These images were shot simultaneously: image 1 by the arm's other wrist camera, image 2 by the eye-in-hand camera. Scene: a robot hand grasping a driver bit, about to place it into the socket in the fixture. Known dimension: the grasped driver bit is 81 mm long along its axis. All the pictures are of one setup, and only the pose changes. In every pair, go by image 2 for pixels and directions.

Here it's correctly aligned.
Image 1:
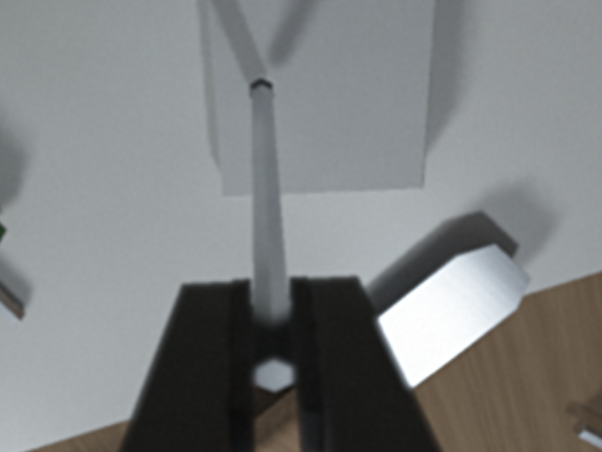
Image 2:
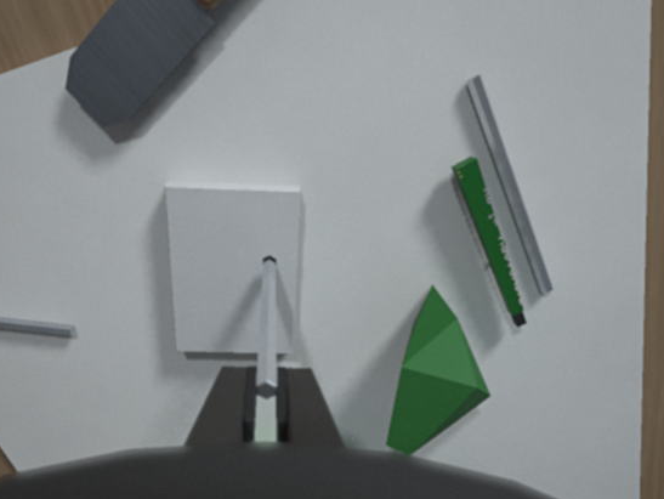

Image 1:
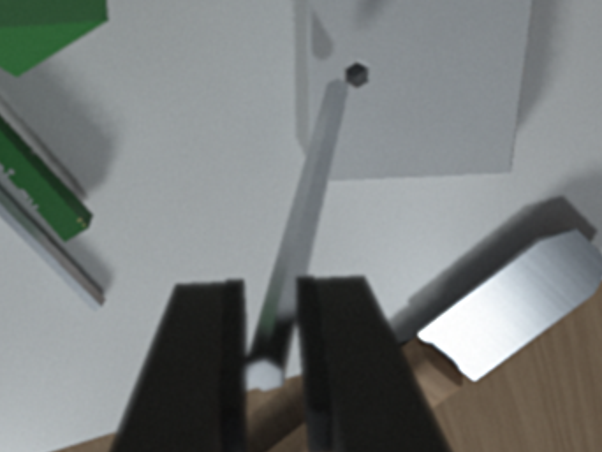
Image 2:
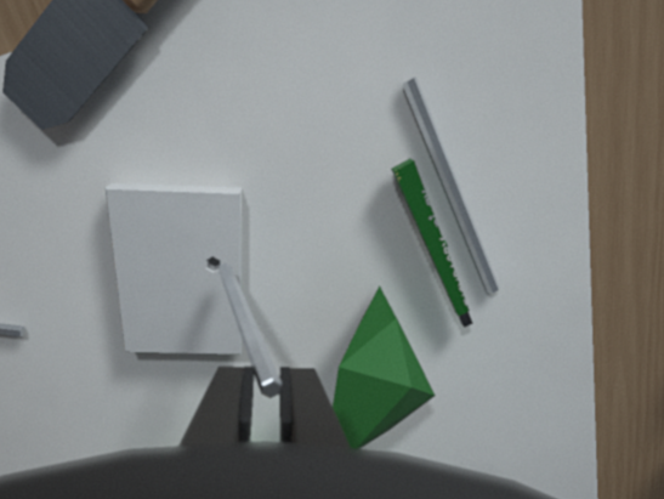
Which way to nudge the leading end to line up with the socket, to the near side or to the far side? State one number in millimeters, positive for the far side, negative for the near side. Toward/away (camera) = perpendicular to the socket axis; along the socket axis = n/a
1.8

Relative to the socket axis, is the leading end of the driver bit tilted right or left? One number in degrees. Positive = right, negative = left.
-10.6

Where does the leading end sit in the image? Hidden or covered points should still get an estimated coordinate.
(225, 269)

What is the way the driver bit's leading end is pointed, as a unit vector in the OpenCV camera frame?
[-0.23, -0.44, 0.87]

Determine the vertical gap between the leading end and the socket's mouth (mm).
6.6 mm

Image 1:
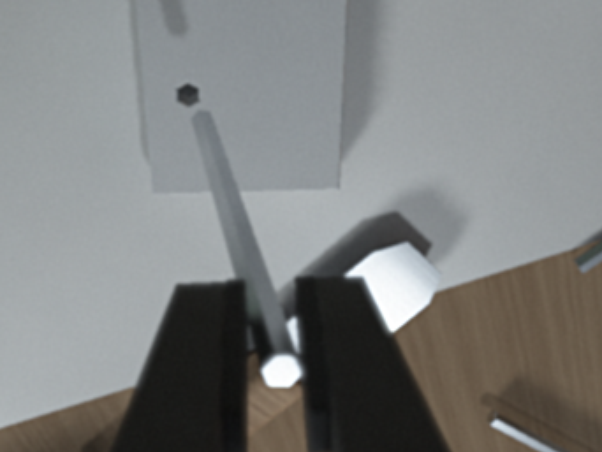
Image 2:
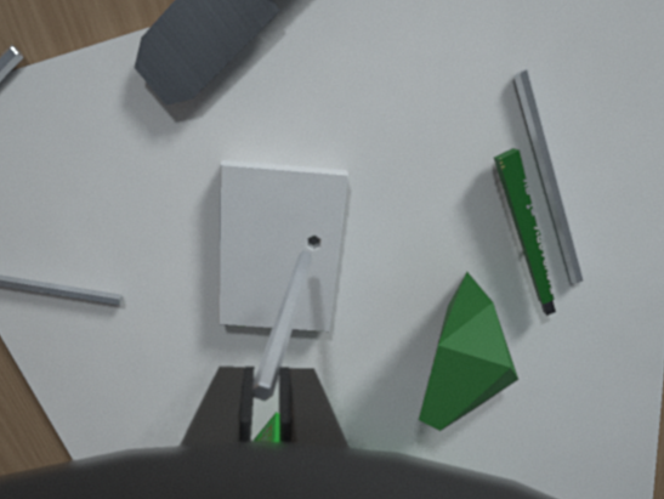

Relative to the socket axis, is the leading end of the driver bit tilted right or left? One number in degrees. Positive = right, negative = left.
7.7

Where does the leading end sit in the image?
(305, 256)

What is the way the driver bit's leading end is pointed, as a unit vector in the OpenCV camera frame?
[0.13, -0.50, 0.86]

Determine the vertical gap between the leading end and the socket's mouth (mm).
16.0 mm

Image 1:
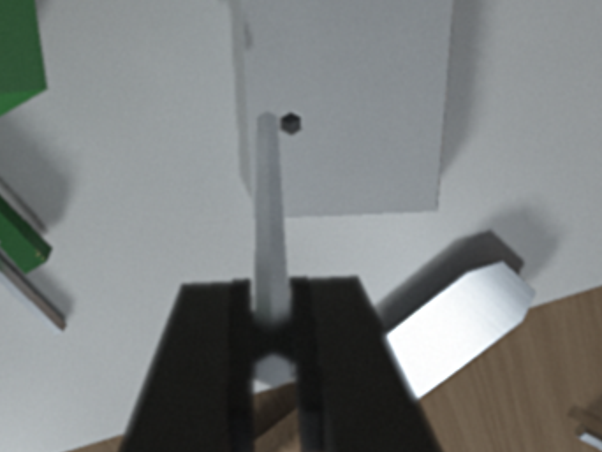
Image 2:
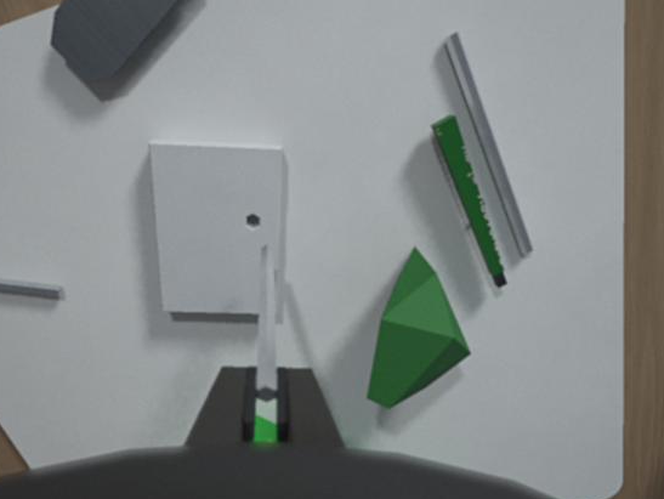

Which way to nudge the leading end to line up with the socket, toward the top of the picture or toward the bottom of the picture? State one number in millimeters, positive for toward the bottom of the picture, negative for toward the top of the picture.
-6.5

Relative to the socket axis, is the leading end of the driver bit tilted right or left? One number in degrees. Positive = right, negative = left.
-0.4

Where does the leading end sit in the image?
(267, 250)

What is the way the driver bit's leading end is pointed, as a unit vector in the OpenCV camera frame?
[-0.04, -0.53, 0.85]

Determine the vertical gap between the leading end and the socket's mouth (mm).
13.7 mm
